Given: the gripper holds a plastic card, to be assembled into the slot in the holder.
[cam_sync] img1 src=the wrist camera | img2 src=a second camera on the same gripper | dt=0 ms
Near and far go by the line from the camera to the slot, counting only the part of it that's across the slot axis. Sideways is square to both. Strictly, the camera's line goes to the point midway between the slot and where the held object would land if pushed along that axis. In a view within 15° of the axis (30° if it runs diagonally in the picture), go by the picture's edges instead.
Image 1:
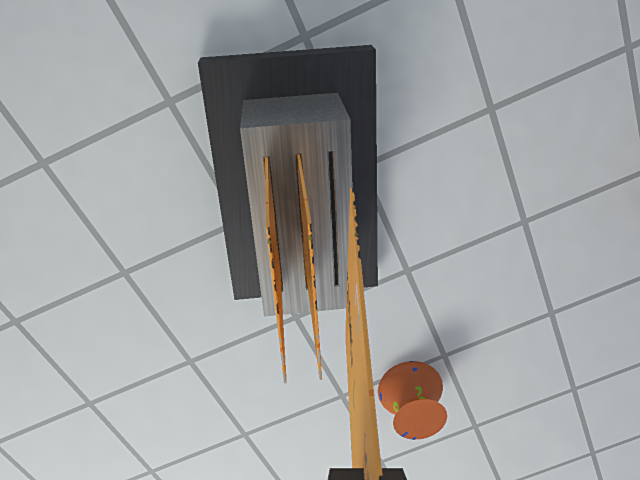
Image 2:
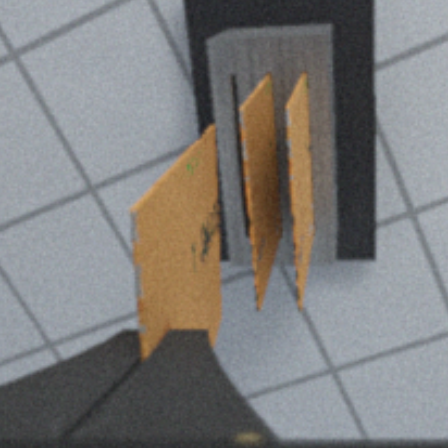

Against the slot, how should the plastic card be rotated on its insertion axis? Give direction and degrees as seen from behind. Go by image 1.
Anticlockwise 3°
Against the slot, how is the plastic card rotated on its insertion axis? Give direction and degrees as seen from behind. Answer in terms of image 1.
Clockwise 3°
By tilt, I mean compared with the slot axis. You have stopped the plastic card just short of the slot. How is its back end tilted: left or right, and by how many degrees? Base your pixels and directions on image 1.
Left, 6°
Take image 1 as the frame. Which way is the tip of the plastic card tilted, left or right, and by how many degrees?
Right, 6 degrees
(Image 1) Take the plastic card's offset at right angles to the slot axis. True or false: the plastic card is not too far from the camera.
True
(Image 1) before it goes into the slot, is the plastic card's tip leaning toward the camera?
yes
